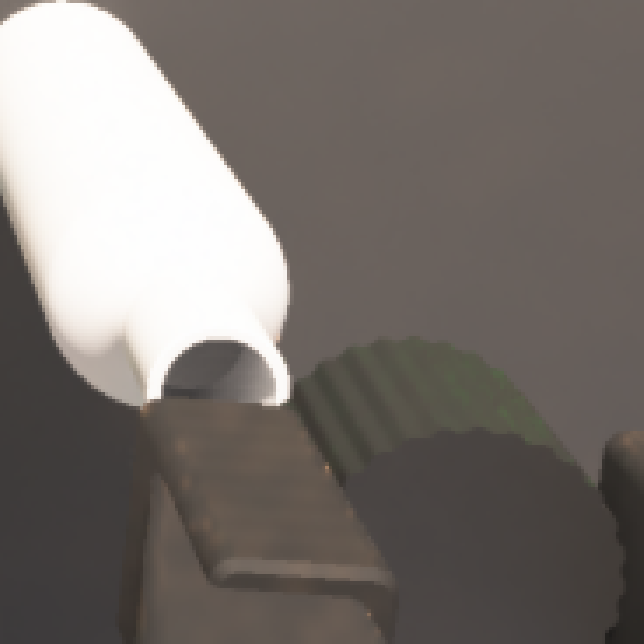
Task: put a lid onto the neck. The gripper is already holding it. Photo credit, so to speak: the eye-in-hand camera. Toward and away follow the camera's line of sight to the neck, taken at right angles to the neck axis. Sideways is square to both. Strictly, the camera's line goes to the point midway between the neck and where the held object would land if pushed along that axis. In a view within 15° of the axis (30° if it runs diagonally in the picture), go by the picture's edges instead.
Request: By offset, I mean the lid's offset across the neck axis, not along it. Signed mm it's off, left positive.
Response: -8.1 mm

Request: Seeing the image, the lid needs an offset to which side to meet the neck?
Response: The left

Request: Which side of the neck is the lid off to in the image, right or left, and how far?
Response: Right, 8.1 mm

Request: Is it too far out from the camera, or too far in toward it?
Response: Too far in toward the camera, 7.8 mm.

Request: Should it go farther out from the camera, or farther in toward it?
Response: Farther out from the camera, 7.8 mm.
